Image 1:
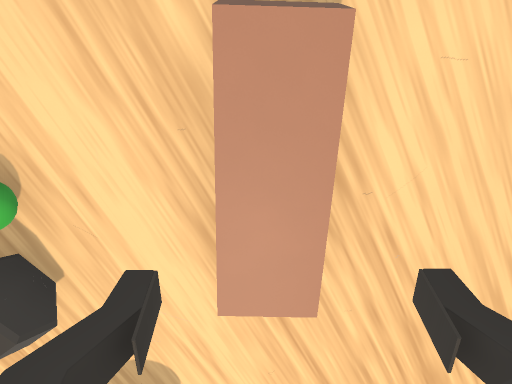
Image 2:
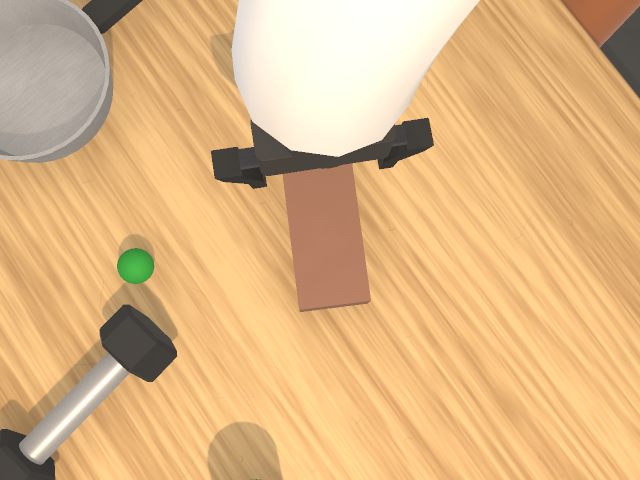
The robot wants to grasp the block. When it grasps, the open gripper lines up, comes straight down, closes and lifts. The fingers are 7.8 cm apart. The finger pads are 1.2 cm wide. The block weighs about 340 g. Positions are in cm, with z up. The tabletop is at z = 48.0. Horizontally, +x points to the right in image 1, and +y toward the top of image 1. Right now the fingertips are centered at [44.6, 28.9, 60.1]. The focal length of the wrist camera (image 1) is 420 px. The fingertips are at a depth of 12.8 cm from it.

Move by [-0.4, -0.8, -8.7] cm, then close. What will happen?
It's held firmly, and lifts cleanly.

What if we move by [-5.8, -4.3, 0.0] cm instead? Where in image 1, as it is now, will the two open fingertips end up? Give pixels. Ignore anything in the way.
[8, 383] and [230, 381]

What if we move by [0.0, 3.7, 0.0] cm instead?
[145, 176] and [439, 174]

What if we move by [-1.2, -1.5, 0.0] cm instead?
[128, 323] and [370, 322]

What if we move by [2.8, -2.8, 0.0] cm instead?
[253, 350] and [485, 349]

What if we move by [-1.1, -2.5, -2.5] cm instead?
[149, 295] and [352, 294]

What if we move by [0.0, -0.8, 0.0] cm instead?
[162, 305] and [411, 304]

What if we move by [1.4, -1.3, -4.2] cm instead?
[218, 243] and [409, 242]
